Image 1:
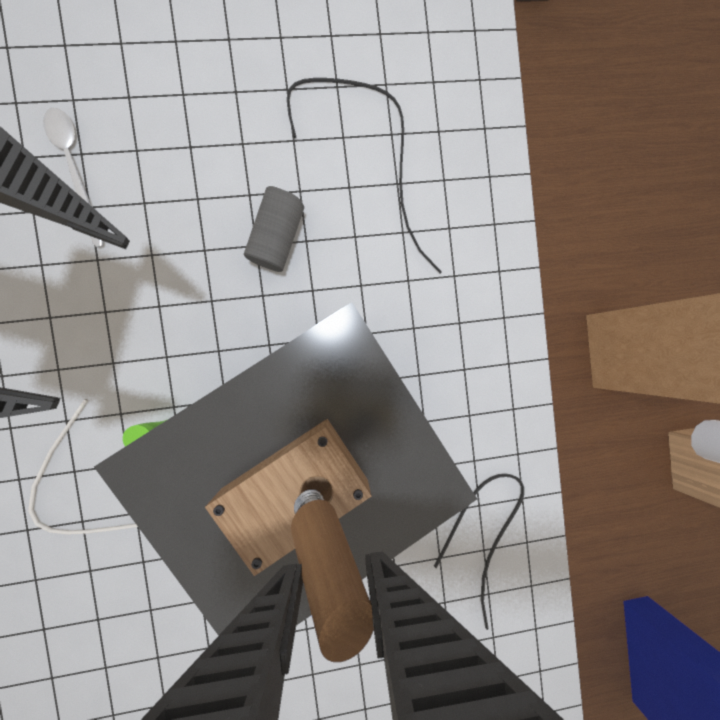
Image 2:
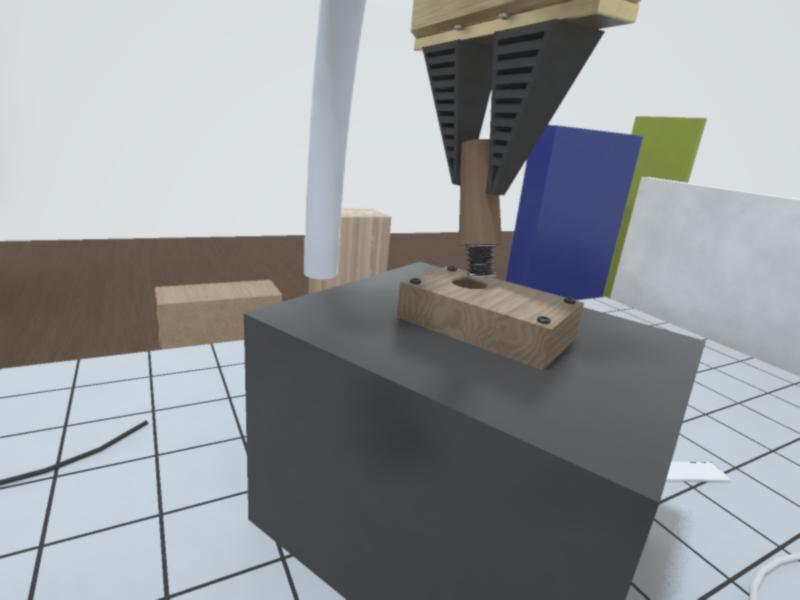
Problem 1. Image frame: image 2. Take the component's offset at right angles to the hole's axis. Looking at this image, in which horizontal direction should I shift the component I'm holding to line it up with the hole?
To the left.

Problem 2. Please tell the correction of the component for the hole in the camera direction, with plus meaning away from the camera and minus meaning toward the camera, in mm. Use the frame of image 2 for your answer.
+1 mm

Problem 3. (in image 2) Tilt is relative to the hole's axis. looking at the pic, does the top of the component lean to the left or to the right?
left

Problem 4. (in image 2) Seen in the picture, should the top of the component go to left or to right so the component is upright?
right

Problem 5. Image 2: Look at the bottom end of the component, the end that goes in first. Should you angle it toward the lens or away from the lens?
away
